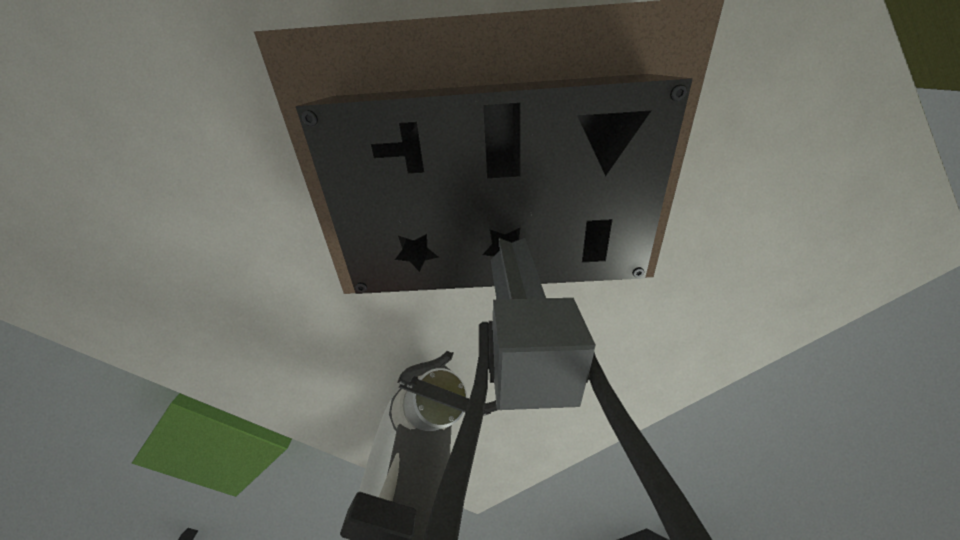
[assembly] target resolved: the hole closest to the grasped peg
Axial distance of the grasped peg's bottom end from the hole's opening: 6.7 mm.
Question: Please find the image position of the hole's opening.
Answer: (505, 246)
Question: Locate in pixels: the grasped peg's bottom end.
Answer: (511, 253)
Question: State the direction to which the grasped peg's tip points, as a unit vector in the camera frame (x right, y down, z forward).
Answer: [-0.05, -0.53, 0.85]
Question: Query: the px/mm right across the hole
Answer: 1.7
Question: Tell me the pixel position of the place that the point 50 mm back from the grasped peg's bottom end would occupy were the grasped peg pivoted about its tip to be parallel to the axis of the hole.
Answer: (520, 308)
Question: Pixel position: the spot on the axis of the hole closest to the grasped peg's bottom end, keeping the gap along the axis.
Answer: (506, 252)
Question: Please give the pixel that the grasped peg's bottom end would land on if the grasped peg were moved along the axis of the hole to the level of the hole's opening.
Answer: (510, 248)
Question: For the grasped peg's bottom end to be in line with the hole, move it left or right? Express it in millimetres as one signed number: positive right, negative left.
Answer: -2.7
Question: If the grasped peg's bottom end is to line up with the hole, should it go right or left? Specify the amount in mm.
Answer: left, 2.7 mm
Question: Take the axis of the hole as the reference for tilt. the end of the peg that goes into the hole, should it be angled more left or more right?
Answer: right
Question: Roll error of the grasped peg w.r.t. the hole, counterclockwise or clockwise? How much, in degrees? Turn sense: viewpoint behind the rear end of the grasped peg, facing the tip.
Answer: clockwise, 4°
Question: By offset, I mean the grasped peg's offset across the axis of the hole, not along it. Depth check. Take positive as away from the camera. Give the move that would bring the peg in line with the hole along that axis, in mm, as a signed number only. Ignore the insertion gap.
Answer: -1.3
